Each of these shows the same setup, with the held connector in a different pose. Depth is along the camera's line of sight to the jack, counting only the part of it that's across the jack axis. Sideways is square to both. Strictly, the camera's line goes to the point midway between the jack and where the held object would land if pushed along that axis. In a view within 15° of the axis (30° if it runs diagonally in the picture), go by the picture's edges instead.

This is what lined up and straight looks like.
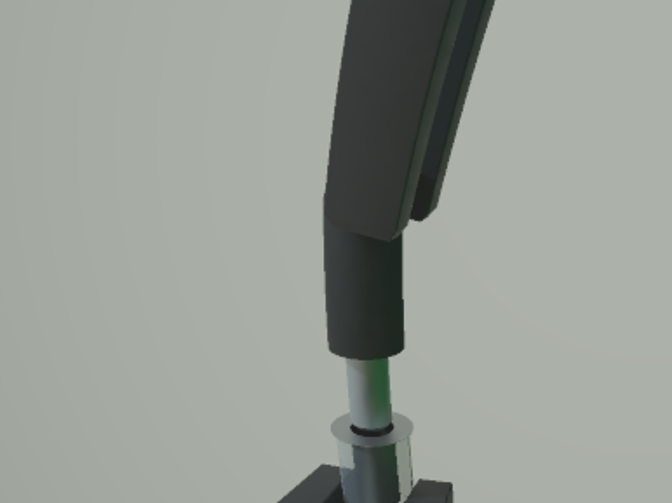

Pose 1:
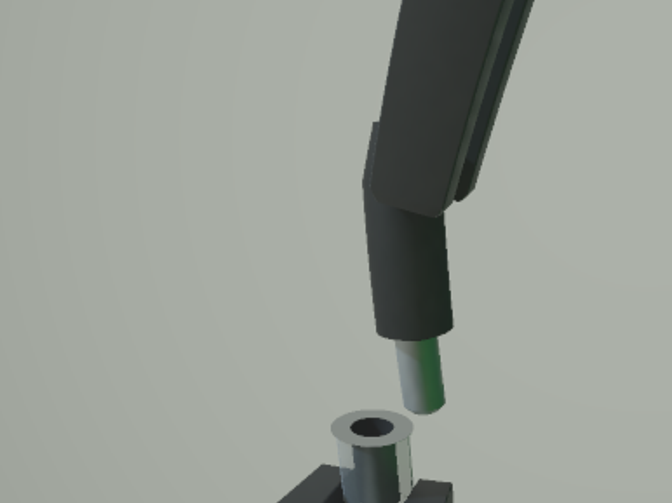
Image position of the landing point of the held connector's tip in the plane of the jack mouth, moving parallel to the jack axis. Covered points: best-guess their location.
[426, 429]

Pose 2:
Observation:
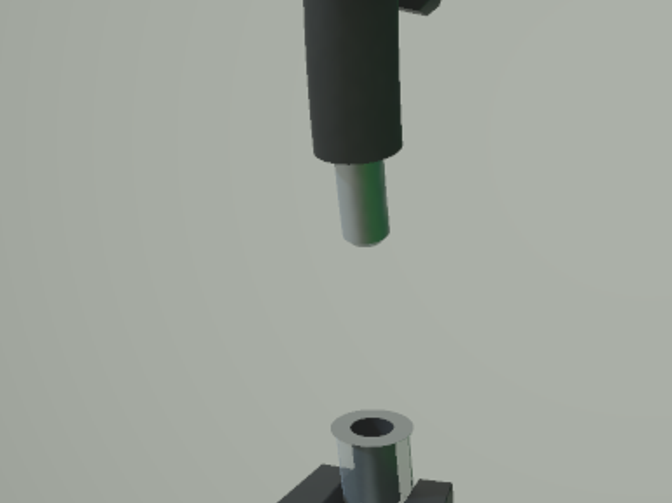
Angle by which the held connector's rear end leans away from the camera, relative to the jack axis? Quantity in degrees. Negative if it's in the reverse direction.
-17
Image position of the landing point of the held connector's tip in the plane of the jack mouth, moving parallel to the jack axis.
[377, 445]

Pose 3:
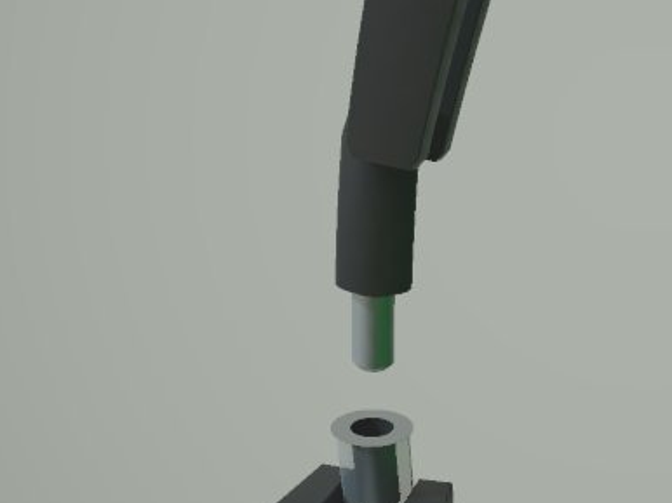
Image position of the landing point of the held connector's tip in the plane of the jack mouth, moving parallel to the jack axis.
[376, 421]

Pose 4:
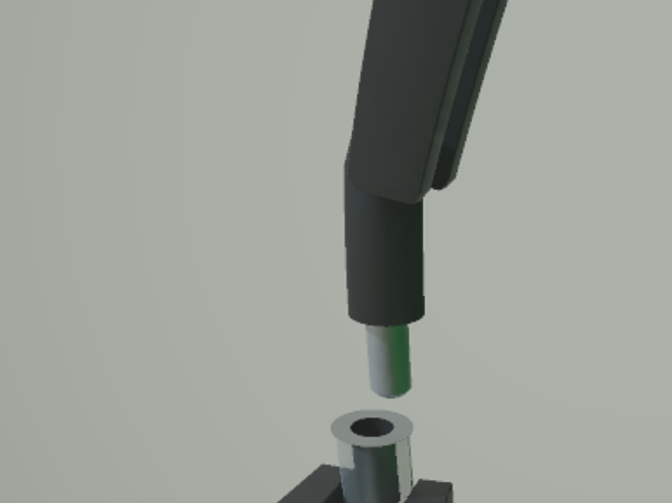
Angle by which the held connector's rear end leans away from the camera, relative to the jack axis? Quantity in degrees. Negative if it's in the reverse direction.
-2
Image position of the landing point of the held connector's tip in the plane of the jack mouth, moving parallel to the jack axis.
[393, 421]

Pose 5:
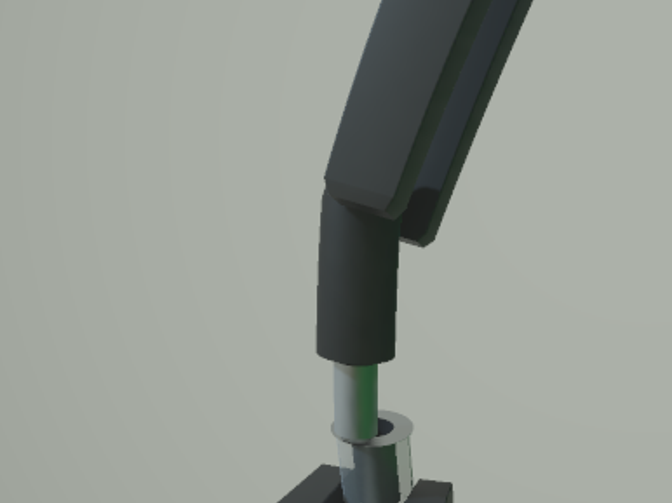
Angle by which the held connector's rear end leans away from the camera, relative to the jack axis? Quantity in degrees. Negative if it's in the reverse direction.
5
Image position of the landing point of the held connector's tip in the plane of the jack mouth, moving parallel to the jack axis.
[356, 440]
